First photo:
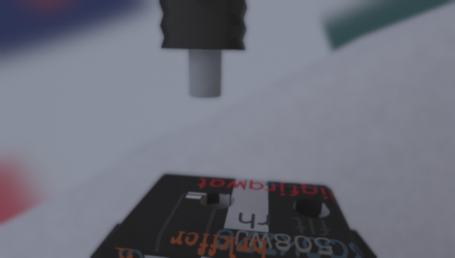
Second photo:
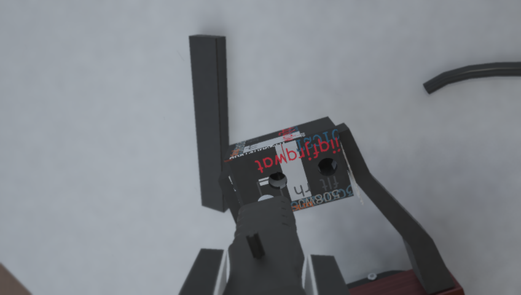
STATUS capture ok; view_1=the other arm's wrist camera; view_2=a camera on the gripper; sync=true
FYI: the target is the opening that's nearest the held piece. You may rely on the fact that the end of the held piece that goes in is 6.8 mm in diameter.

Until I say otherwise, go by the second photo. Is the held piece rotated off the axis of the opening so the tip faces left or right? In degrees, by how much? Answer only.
0°
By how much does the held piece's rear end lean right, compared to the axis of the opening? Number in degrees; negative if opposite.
0
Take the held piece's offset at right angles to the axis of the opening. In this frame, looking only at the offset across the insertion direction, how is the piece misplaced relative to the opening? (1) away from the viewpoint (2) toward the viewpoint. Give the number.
2
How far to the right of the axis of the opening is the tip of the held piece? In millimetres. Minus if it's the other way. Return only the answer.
-4
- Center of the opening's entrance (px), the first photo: (217, 200)
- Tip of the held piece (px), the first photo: (205, 95)
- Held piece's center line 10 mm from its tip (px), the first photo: (205, 46)
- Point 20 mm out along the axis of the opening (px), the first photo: (218, 112)
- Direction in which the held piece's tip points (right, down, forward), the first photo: [-0.02, 0.97, 0.26]
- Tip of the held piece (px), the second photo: (267, 203)
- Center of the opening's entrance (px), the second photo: (277, 180)
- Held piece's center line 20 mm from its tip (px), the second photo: (266, 236)
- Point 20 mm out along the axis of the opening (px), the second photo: (278, 203)
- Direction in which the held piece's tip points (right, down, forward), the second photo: [0.03, -0.29, 0.96]
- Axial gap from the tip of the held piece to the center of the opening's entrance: 23 mm
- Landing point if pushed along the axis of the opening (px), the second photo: (268, 177)
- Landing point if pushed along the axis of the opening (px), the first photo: (205, 194)
